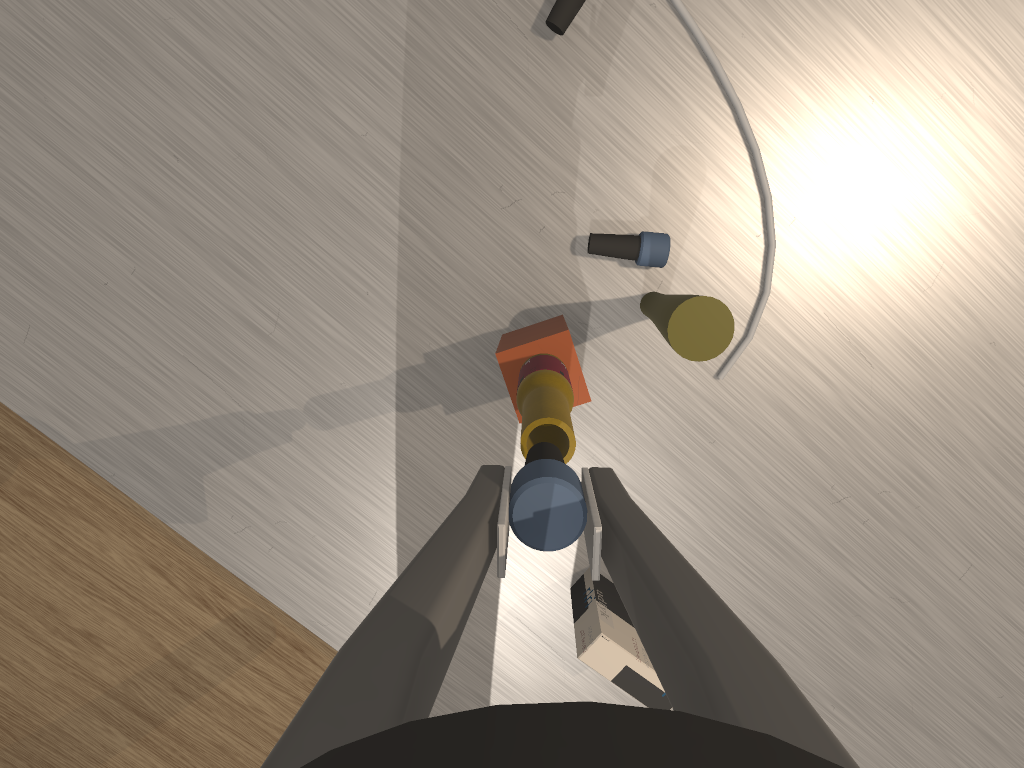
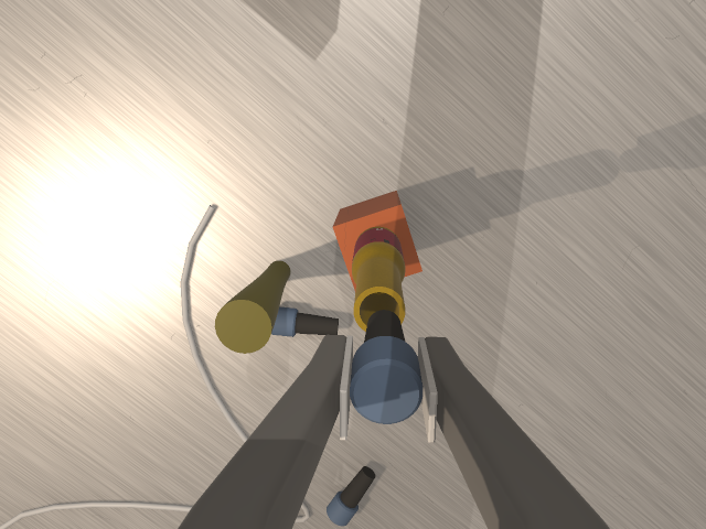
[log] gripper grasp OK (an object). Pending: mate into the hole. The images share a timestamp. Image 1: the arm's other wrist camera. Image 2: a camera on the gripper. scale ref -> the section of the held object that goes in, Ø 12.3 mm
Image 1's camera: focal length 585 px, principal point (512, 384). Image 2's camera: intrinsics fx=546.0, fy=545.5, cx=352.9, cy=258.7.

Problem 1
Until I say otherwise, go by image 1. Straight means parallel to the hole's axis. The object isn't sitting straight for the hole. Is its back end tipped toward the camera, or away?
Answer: Toward
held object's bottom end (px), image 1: (544, 459)
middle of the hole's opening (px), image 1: (548, 444)
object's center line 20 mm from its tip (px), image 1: (545, 484)
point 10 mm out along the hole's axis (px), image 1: (548, 455)
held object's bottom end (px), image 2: (384, 325)
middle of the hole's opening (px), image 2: (379, 311)
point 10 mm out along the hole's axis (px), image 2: (379, 322)
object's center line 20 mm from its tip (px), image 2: (385, 355)
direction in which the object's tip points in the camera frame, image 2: [0.04, -0.29, 0.96]
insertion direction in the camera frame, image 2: [0.04, -0.24, 0.97]
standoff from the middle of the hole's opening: 12.8 mm
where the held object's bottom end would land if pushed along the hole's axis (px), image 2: (383, 311)
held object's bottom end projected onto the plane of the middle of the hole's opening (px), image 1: (543, 444)
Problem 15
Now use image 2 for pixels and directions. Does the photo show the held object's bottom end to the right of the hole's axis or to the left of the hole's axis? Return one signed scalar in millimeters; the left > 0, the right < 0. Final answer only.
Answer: -1.3
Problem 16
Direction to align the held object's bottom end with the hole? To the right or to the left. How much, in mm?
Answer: 1.3 mm left
